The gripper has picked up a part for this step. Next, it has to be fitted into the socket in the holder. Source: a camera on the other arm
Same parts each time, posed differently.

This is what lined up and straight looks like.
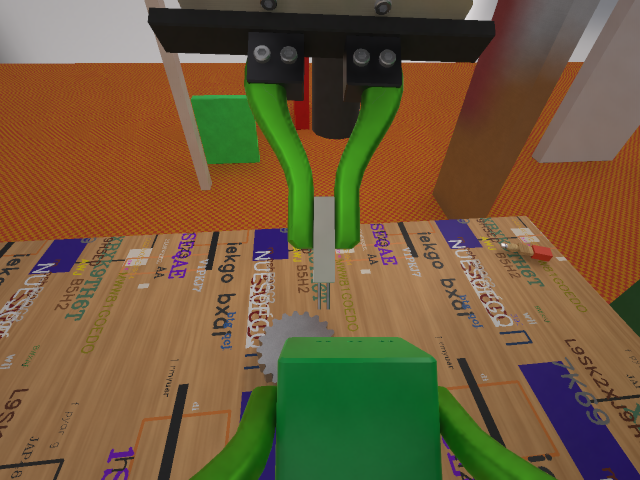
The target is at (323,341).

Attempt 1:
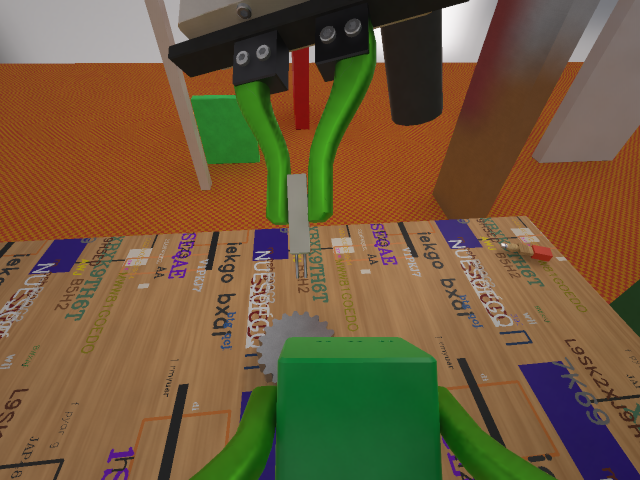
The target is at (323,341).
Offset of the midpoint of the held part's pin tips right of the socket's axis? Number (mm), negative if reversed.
-6.5
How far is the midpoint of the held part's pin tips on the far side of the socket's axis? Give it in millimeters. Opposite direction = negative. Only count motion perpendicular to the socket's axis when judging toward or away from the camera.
5.2
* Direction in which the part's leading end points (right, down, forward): [0.05, 0.99, -0.14]

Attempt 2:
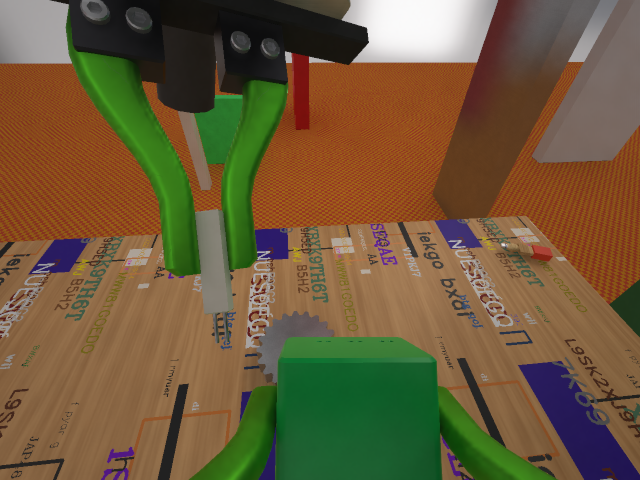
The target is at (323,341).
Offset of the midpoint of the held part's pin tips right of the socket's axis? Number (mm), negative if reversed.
-26.3
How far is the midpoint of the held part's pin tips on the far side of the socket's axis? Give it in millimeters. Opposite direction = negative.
-6.9
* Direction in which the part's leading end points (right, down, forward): [0.12, 0.99, -0.04]

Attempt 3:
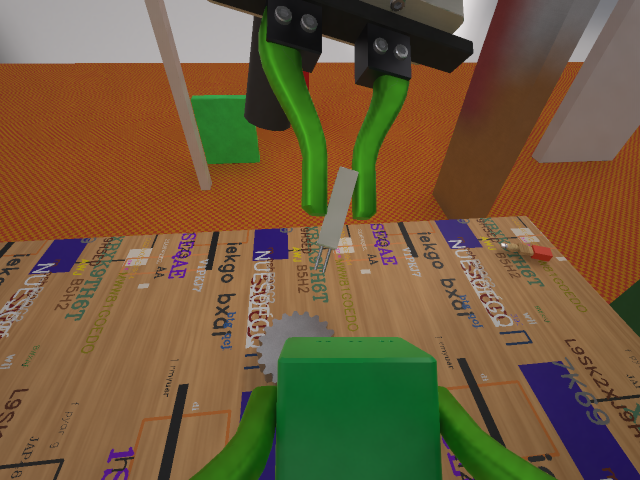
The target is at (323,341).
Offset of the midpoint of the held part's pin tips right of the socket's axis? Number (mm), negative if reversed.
-1.3
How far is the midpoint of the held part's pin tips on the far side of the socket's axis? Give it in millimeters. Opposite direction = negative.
1.9
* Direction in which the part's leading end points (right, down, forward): [-0.28, 0.95, -0.16]
